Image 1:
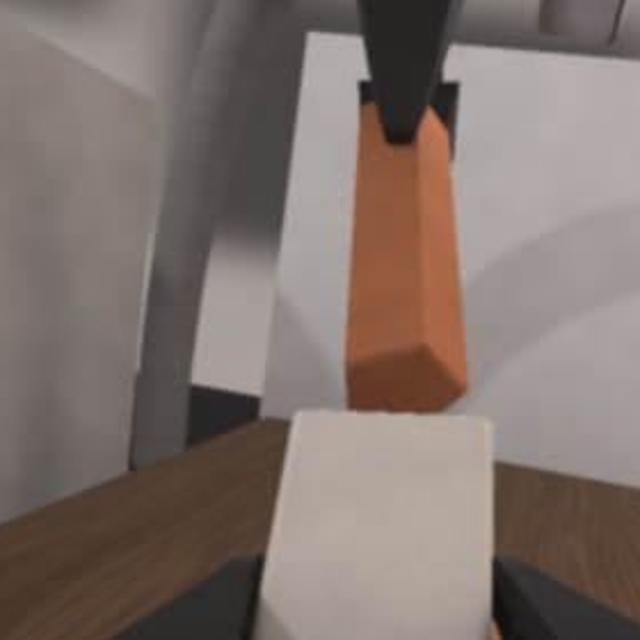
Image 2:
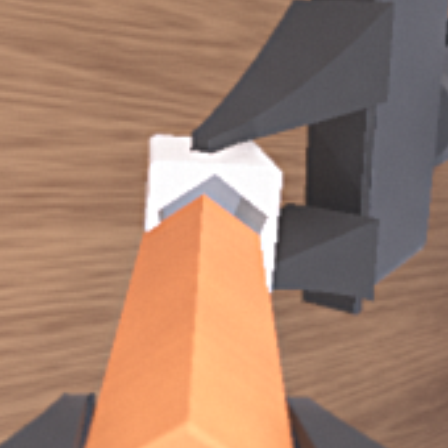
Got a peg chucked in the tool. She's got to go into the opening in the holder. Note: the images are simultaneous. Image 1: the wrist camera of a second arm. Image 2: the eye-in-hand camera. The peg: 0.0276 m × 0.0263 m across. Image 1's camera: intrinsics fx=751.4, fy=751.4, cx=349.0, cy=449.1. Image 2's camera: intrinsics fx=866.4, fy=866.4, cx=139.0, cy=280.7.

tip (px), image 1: x=400, y=393
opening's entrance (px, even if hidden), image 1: x=394, y=464
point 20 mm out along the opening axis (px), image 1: x=401, y=384
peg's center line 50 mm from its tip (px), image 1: x=400, y=248
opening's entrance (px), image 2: x=211, y=231
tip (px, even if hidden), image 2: x=201, y=251
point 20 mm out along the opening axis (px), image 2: x=217, y=250
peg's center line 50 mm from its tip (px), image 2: x=196, y=338
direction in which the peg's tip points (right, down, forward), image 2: [0.09, -0.35, 0.93]
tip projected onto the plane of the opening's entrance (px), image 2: x=196, y=231
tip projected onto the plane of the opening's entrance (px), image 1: x=393, y=475
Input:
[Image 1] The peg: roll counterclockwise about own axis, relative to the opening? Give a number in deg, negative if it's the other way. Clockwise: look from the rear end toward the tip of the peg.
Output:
+2
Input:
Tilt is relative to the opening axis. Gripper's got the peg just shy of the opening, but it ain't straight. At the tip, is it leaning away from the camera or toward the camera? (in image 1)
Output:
Toward
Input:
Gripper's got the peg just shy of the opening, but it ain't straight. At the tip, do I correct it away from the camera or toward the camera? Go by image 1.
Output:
Away
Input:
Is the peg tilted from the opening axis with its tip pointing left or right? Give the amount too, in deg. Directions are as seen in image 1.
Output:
right, 4°
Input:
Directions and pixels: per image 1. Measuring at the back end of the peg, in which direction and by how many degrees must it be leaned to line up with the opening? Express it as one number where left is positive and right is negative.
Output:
-4°
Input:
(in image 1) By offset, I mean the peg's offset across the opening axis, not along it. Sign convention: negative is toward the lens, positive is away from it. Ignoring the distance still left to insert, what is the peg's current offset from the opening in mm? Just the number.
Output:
4
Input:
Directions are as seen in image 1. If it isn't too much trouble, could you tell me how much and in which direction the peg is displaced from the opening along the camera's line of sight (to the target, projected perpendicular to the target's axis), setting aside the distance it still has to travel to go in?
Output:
4 mm away from the camera
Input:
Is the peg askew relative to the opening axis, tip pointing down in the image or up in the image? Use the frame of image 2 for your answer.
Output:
up
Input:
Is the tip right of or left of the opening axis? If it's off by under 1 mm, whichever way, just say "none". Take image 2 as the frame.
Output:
left
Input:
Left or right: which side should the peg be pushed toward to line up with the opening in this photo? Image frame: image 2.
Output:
right
